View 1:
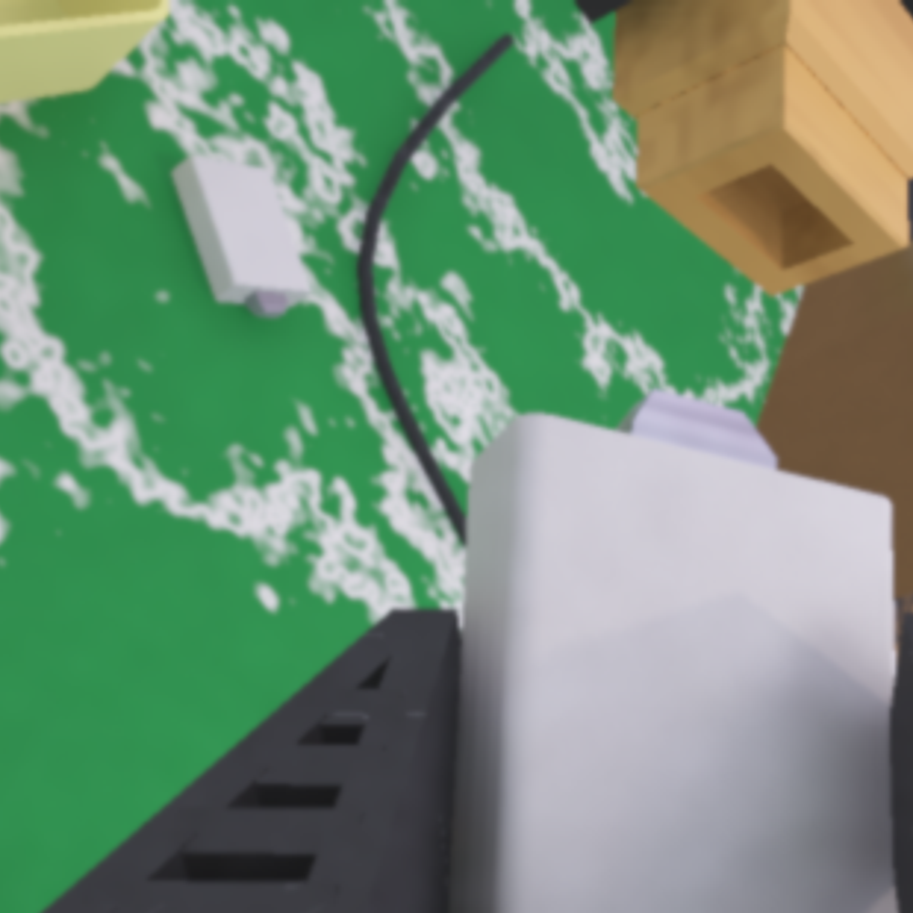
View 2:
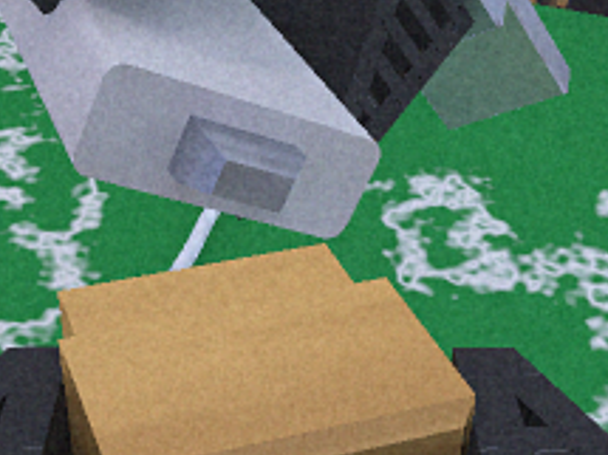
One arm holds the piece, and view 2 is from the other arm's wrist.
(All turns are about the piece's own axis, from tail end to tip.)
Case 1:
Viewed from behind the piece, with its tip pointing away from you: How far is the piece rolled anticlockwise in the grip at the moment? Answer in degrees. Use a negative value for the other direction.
-28
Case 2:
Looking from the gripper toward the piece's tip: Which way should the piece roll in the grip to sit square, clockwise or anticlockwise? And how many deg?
anticlockwise, 28 degrees
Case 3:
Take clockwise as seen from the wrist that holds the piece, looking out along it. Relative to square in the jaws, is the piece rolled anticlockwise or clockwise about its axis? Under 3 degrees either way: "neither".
clockwise
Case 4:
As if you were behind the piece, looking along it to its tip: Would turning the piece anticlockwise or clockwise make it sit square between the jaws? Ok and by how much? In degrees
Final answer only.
anticlockwise, 28 degrees
